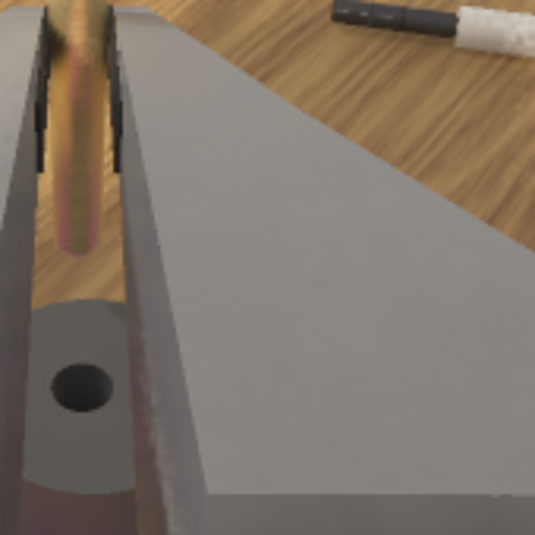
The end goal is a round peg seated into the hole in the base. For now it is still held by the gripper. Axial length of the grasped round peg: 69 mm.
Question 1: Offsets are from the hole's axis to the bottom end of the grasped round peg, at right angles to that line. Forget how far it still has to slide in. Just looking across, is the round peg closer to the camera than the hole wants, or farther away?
farther away
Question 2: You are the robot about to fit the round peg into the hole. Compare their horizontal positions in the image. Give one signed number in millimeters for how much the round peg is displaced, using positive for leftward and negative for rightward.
+0.7 mm
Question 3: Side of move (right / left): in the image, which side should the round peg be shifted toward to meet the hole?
Right
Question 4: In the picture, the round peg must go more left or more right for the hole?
More right
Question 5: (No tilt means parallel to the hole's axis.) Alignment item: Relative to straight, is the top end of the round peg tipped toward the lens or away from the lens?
The top end is tipped 9° toward the lens.
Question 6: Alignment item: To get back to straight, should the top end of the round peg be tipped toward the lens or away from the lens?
The top end should be tipped 9° away from the lens.
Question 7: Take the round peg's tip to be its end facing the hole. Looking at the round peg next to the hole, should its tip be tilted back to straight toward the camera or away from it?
Its tip should be tilted back toward the camera.
